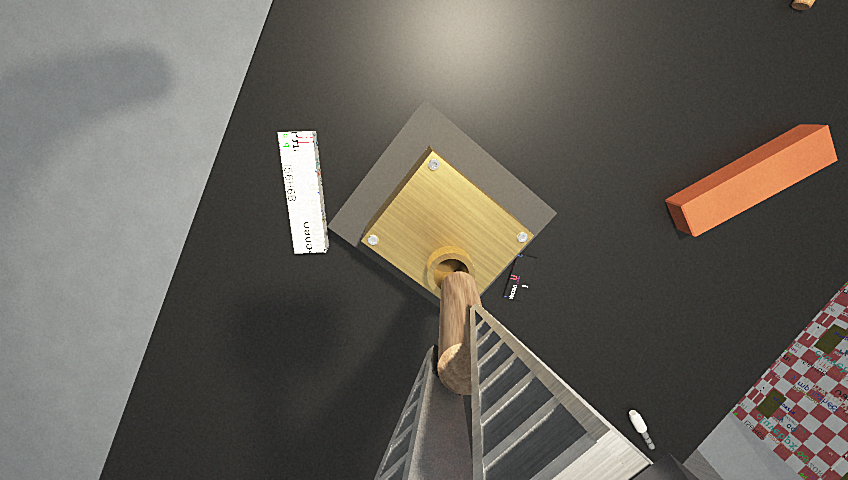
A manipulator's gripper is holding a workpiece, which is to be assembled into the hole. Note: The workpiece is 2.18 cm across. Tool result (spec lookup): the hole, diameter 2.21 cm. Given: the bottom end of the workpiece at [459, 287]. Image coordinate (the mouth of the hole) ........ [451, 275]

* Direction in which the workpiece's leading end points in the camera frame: [0.06, -0.22, 0.97]
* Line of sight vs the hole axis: 24°
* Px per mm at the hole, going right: 1.6
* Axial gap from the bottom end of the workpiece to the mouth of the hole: 0.77 cm
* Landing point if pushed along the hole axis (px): [457, 282]
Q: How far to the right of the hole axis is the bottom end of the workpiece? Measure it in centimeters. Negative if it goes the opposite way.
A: 0.27
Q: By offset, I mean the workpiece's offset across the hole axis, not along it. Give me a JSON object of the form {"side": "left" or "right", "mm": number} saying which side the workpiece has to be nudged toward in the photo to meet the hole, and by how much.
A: {"side": "left", "mm": 2.7}
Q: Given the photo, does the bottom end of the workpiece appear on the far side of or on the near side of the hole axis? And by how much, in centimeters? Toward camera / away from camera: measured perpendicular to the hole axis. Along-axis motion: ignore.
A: 0.56 cm to the far side
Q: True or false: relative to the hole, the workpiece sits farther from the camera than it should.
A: True
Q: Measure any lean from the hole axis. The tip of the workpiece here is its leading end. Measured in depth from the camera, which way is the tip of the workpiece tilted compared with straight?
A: Away from the camera
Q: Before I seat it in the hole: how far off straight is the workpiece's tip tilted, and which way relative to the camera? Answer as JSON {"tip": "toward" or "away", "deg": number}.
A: {"tip": "away", "deg": 6}
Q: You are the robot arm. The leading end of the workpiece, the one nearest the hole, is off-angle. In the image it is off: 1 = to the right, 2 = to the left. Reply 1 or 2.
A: 1
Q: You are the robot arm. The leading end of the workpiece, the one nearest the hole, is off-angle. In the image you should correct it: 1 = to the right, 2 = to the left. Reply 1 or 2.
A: 2
